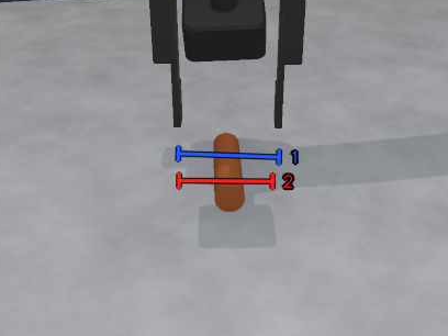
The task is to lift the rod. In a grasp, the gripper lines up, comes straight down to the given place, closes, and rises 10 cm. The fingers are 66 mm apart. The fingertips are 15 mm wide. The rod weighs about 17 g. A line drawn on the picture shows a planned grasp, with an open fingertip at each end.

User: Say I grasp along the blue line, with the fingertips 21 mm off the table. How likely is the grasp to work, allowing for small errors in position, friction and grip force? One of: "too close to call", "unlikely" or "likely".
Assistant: unlikely
